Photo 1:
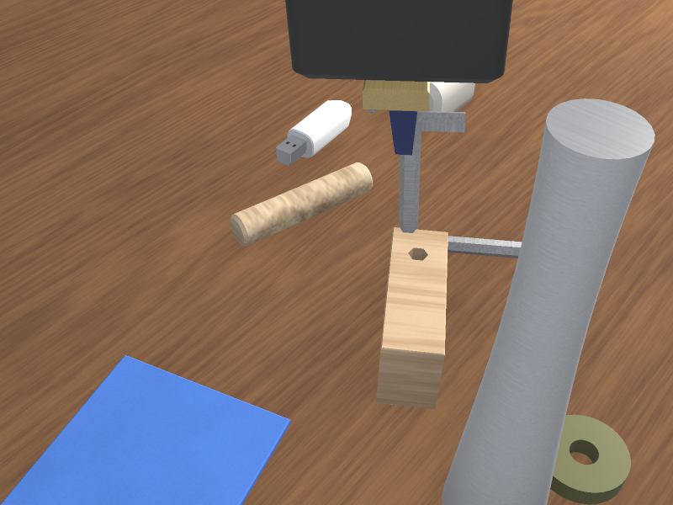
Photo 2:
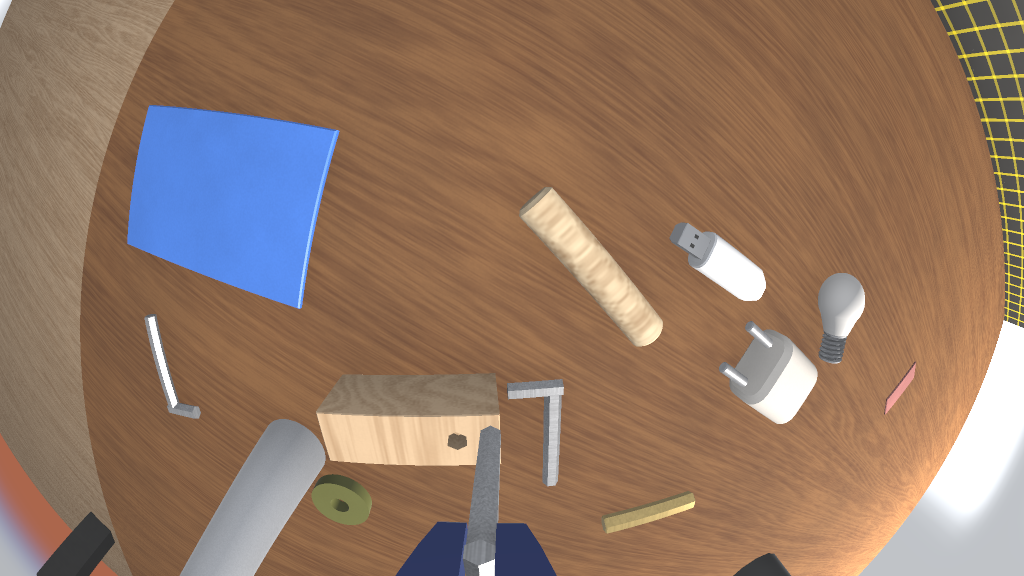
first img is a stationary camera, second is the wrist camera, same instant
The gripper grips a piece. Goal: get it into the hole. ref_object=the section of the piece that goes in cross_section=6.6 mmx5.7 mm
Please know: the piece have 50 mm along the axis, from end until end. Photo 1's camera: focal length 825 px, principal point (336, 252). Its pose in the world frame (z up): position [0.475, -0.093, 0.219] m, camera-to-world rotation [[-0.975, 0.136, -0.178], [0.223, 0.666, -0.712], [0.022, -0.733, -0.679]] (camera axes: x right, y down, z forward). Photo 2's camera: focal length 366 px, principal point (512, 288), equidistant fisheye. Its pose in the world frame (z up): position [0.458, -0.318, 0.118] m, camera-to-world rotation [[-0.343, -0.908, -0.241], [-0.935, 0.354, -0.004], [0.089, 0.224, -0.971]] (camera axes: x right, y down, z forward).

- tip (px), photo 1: (408, 227)
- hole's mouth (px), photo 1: (418, 254)
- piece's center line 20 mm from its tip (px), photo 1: (409, 185)
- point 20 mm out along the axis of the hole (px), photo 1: (423, 209)
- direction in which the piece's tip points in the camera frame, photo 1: [0.05, 0.68, 0.73]
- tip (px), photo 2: (490, 434)
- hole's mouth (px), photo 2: (456, 441)
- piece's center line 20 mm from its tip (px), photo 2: (487, 477)
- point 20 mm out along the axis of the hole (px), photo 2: (453, 486)
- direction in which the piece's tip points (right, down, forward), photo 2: [-0.01, -0.17, 0.99]
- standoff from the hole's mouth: 2.5 mm
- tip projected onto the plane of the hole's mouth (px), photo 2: (490, 429)
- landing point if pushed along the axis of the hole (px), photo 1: (407, 233)
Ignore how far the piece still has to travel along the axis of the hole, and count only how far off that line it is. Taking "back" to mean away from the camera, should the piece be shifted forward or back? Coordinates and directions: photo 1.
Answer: forward
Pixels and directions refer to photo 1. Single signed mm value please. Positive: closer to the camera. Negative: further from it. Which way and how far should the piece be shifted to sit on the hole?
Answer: 10.2
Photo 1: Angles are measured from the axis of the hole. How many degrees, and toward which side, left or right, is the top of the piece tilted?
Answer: 3.3 degrees, left
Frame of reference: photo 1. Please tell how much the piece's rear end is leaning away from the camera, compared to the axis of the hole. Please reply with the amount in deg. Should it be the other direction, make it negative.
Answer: -4.6
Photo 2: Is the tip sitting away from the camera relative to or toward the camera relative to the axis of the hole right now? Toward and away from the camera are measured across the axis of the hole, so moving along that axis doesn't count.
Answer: toward
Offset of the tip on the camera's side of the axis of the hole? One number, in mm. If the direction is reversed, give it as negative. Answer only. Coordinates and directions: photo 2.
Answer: +4.7
